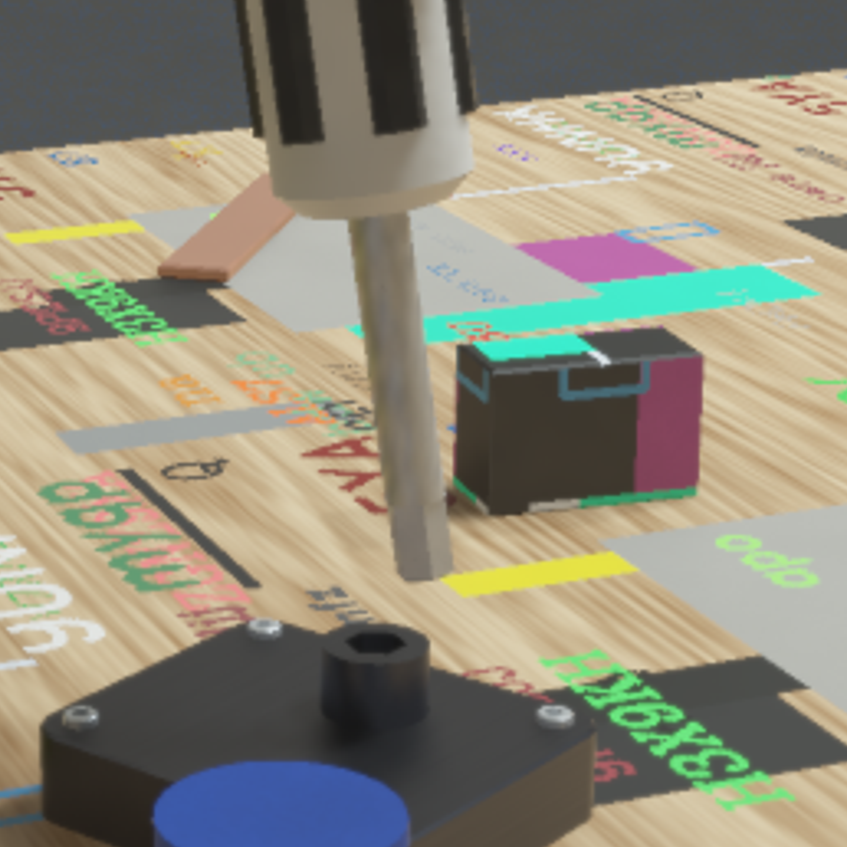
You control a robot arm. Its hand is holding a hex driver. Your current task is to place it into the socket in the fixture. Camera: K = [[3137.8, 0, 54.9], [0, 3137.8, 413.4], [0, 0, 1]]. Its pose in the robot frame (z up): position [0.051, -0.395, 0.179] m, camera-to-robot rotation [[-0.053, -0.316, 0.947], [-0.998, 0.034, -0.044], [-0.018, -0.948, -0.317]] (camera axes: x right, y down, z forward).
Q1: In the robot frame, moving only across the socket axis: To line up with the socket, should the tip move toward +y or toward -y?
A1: +y
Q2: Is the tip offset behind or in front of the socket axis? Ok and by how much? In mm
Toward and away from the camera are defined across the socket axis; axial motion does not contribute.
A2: In front, 6.1 mm
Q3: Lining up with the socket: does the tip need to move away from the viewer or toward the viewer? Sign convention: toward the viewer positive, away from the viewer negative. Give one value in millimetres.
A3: -6.1
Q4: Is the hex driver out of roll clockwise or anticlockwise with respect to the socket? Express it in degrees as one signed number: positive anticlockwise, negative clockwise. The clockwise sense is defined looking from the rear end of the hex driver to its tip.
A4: -10
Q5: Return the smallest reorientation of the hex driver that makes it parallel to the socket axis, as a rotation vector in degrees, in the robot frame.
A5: [7, -7, 0]
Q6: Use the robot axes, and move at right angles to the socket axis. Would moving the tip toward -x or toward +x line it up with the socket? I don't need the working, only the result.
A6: +x
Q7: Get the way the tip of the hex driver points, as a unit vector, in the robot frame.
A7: [-0.12, -0.13, -0.98]
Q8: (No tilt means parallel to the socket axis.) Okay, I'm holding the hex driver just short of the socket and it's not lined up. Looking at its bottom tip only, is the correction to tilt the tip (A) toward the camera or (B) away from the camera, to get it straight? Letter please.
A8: B
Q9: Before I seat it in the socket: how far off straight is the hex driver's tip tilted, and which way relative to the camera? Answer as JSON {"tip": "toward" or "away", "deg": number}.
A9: {"tip": "toward", "deg": 5}
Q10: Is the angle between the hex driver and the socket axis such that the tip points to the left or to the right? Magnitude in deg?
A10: Right, 8 deg
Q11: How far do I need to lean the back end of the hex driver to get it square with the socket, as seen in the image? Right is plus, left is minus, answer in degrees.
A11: 8°
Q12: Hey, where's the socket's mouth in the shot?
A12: x=375, y=642
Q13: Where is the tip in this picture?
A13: x=425, y=575
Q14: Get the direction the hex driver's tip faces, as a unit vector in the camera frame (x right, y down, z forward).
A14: [0.15, 0.97, 0.21]
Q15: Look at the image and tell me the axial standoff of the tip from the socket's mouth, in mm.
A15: 11.9 mm
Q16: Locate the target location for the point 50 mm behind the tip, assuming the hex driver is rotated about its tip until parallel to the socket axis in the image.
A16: x=433, y=189
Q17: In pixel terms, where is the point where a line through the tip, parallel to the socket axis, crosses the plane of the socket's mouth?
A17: x=423, y=662
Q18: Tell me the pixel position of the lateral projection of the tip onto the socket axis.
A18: x=377, y=556
